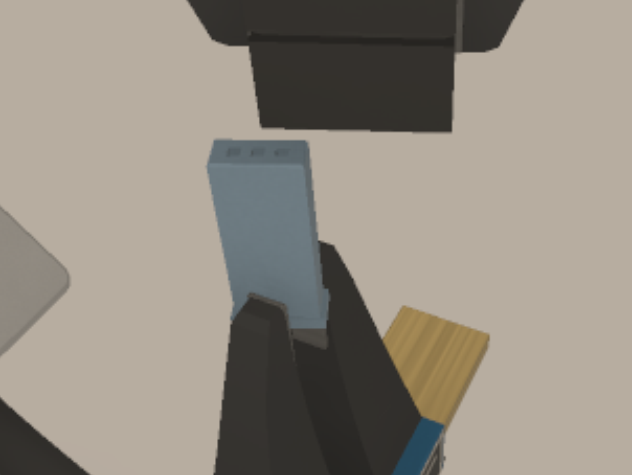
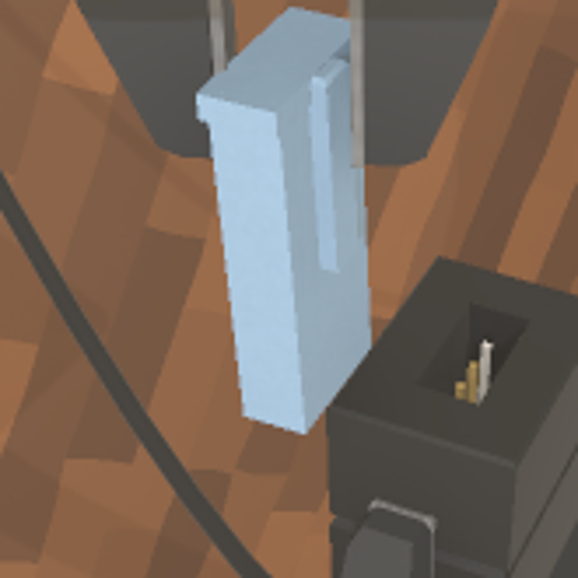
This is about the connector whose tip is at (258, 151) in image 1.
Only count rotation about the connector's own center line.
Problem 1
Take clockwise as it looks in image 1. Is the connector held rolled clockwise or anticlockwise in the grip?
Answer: Anticlockwise
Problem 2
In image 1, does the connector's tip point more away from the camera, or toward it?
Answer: Toward
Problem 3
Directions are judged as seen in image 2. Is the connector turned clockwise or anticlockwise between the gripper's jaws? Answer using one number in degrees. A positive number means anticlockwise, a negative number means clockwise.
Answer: -23.0
